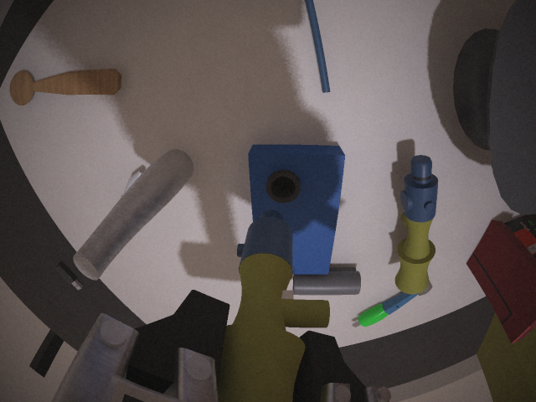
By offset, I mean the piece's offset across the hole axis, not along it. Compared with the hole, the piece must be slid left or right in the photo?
Right
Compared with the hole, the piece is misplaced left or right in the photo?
Left
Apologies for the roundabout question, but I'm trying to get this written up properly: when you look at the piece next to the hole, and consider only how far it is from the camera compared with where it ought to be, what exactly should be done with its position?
Move it closer to the camera
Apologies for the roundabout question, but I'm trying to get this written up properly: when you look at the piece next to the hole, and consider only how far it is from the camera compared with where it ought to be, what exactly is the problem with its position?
It's too far from the camera
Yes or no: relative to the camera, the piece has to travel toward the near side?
Yes
